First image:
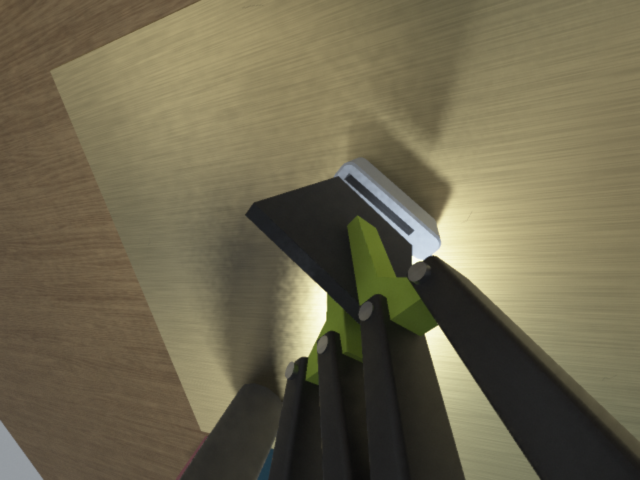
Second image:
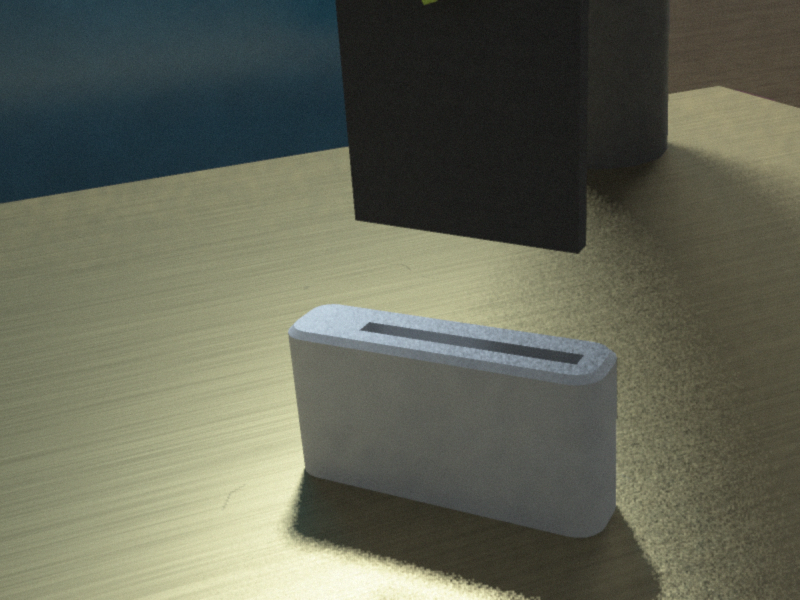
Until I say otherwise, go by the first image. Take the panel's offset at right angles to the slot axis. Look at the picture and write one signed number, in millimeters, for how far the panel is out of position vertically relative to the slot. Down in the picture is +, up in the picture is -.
-1.6 mm
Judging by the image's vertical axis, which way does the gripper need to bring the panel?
Down
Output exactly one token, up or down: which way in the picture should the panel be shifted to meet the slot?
down
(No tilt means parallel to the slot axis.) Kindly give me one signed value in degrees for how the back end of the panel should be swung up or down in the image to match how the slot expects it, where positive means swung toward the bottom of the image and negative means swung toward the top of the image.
+3°
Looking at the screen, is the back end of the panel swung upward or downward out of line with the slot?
upward
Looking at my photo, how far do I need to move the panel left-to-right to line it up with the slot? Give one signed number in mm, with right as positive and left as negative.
+0.7 mm
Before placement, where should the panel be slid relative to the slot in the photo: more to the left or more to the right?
It should be slid more to the right.
